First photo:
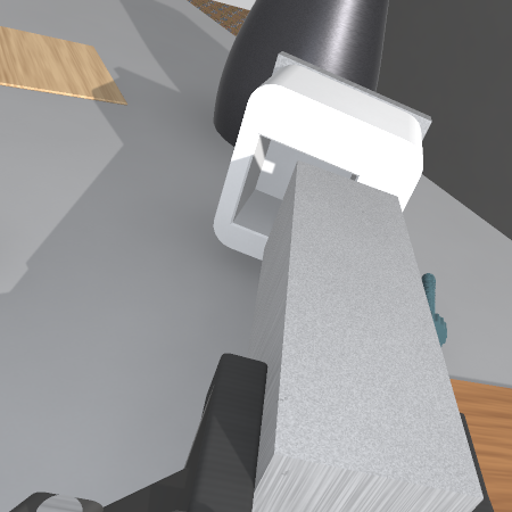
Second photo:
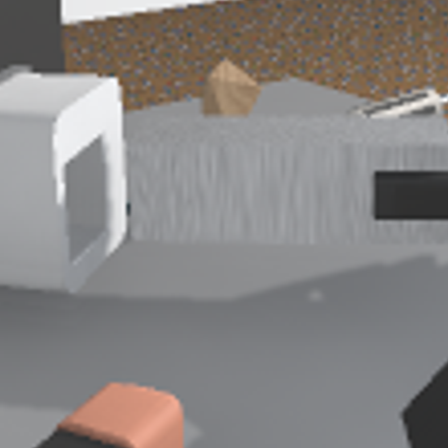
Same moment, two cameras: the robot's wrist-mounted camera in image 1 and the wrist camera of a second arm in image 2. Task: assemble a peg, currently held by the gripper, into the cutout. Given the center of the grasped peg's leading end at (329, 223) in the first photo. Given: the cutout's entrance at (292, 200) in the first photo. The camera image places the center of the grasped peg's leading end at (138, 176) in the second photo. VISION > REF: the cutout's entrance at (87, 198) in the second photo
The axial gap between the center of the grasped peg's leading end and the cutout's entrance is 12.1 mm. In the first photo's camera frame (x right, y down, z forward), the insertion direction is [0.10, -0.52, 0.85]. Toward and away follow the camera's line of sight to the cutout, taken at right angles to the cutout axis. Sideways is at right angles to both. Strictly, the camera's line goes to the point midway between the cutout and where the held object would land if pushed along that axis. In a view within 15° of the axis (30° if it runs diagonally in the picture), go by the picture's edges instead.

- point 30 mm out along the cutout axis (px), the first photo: (271, 244)
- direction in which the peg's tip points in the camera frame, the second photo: [-0.98, 0.00, 0.18]
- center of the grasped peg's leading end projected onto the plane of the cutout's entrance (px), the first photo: (334, 206)
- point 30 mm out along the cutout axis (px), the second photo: (181, 206)
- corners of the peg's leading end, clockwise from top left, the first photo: (297, 159), (397, 196), (356, 277), (264, 248)
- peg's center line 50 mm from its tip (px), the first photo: (333, 332)
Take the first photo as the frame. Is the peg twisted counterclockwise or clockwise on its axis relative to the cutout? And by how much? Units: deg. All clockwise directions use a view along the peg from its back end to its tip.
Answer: clockwise, 1°
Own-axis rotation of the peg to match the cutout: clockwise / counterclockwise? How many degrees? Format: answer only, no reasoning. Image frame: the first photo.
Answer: counterclockwise, 1°
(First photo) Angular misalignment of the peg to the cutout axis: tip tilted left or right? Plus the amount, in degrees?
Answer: left, 9°
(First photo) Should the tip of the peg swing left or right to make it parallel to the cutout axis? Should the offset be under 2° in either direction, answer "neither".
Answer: right
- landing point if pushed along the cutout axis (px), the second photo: (102, 174)
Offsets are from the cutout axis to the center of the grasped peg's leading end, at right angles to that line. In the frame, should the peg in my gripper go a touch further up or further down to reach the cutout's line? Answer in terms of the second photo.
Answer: down
